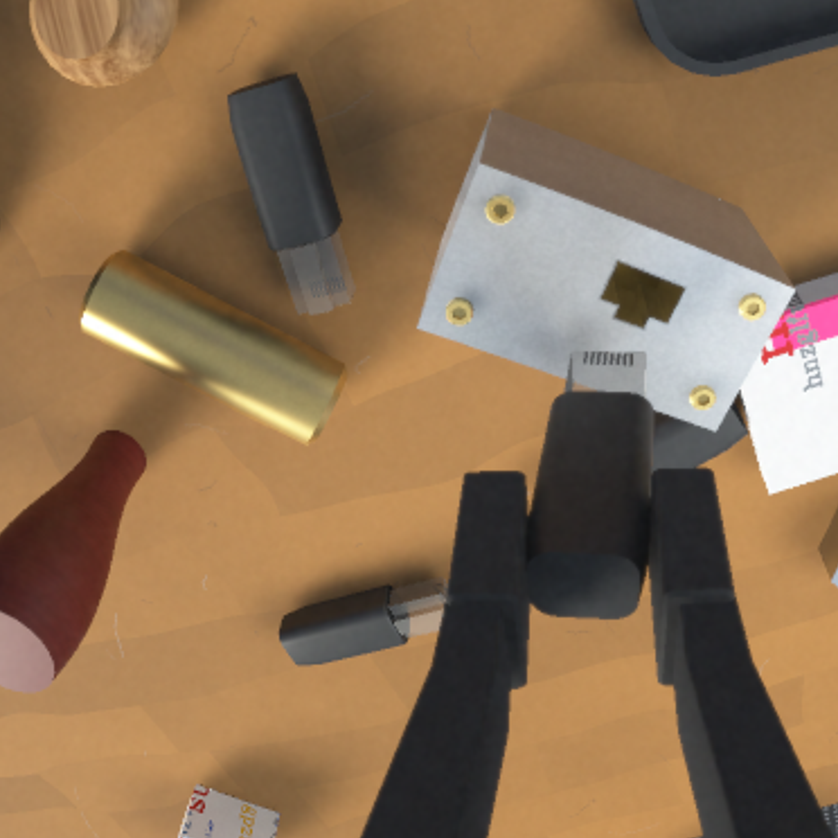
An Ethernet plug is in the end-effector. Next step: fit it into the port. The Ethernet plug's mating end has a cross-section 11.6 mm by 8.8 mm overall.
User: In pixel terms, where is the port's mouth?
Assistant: (643, 293)
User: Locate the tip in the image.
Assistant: (609, 369)
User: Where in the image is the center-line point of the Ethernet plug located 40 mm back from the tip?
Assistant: (588, 544)
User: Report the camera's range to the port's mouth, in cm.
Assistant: 14.4 cm
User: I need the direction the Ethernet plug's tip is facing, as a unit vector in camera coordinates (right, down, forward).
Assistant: [0.07, -0.60, 0.80]
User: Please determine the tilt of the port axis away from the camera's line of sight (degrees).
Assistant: 24°
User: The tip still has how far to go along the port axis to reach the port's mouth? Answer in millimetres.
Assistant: 8 mm
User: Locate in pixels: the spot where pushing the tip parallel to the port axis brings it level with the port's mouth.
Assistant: (606, 347)
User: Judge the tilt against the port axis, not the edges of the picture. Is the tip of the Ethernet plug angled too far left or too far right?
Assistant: Too far right
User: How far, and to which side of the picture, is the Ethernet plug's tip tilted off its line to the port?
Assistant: 8° to the right
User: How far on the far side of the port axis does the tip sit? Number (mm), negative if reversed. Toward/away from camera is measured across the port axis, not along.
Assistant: 8
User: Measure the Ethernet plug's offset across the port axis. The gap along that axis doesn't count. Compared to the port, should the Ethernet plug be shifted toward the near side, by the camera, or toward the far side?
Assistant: Toward the near side, 8 mm.
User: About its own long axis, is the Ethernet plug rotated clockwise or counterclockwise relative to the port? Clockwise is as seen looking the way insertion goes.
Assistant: Counterclockwise
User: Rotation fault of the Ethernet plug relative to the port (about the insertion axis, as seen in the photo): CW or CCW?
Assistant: CCW
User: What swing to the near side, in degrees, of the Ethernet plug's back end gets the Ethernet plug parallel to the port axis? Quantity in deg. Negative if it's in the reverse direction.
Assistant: 3
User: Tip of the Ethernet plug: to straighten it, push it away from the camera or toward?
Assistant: Away
